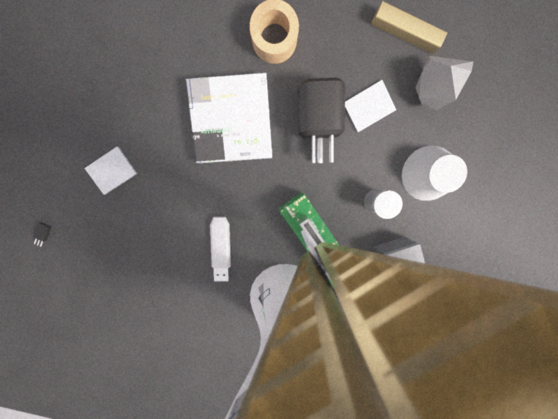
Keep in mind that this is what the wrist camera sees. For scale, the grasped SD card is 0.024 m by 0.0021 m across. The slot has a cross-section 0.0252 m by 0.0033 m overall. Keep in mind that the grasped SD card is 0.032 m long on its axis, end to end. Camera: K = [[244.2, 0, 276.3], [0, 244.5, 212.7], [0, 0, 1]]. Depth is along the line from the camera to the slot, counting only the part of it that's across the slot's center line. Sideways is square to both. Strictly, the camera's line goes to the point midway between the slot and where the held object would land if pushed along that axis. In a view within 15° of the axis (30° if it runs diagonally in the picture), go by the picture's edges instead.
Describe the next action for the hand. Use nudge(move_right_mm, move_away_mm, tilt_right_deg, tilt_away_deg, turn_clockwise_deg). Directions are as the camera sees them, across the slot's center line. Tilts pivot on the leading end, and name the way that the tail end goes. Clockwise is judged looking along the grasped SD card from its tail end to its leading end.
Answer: nudge(3.8, 2.1, 0, 0, 0)
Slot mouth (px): x=315, y=238
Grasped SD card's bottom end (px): x=313, y=245
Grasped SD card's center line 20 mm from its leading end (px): x=318, y=257
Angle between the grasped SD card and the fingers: 0°
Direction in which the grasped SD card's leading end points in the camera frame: [0.00, -0.17, 0.98]
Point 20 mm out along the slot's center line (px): x=320, y=247
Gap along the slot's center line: 17 mm
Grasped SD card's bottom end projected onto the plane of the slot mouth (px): x=309, y=238
